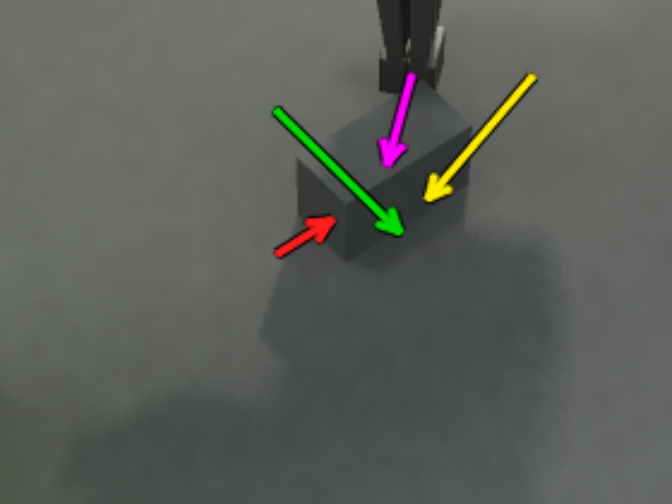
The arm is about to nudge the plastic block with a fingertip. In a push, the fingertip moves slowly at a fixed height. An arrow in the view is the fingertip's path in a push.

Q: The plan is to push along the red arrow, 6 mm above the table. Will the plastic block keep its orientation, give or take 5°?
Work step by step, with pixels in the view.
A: The push goes from (278, 253) to (330, 220).
In the view, it goes mostly right.
The center of mass is at (384, 170). Projected to the push's height, it's at (384, 187).
The push's line passes through the center of mass.
Pushing right, through the center of mass, slides it with almost no turn.
Answer: Yes.
